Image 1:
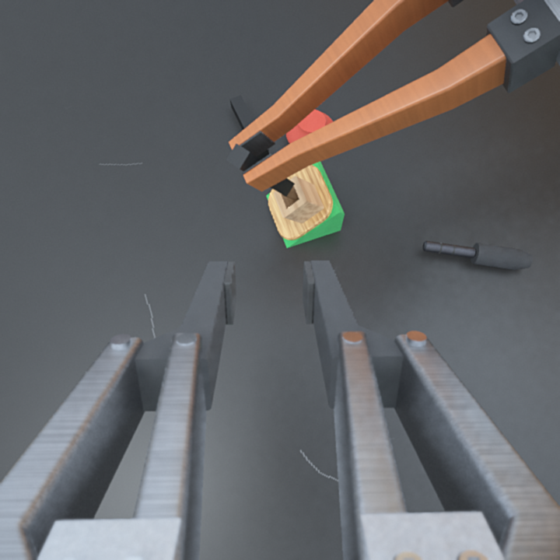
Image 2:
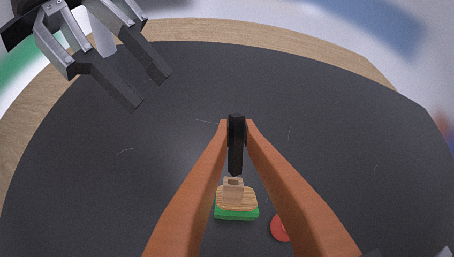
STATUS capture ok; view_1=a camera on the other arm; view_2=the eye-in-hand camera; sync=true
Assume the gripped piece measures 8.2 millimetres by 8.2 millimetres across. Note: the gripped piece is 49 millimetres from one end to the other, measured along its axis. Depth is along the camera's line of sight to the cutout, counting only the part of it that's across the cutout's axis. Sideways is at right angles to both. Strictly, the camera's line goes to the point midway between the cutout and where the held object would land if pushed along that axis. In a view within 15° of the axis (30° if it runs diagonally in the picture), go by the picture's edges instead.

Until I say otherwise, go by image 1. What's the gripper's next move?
Tilt the gripped piece's back end 4.4 deg toward the bottom of the picture and 11.0 deg away from the viewer, pivoting on its tip. Twist it 28.1 deg clockwise, as seen from its back end. Move the gripped piece 4.2 mm toward the bottom of the picture and 3.9 mm away from the viewer. Then guide it straight in.
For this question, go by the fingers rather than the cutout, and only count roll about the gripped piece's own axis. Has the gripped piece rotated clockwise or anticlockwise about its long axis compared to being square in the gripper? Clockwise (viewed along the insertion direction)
Anticlockwise
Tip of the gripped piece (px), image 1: [284, 186]
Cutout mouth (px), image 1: [289, 196]
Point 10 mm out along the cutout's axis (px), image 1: [278, 192]
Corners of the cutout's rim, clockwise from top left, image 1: [280, 194], [293, 185], [298, 199], [286, 208]
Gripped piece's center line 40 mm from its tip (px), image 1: [248, 162]
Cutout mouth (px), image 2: [233, 181]
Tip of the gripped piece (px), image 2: [234, 172]
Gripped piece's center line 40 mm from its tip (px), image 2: [236, 127]
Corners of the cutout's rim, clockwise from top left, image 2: [228, 178], [238, 179], [239, 184], [228, 184]
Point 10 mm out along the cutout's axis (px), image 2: [234, 171]
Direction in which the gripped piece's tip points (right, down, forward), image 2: [0.00, 0.93, 0.38]
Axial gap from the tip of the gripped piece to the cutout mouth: 11.9 mm
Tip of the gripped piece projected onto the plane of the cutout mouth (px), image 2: [233, 185]
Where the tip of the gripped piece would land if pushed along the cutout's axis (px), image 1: [297, 191]
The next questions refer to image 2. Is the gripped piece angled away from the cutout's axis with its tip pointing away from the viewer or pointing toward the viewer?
Away
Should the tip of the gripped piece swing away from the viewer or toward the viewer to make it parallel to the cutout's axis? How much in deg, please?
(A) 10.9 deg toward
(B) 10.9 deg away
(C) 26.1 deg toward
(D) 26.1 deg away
A
